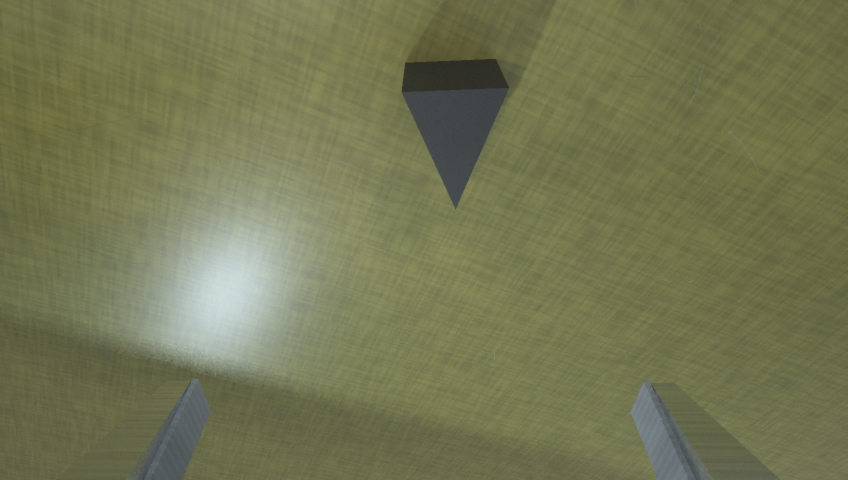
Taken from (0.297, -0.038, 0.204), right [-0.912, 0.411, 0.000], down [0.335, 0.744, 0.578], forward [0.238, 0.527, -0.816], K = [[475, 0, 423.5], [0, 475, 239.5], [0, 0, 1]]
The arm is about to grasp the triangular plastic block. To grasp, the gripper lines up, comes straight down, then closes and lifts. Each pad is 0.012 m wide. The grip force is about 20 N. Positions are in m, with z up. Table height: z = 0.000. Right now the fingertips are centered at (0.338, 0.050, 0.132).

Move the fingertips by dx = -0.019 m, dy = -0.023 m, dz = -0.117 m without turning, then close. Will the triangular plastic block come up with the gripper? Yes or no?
Yes
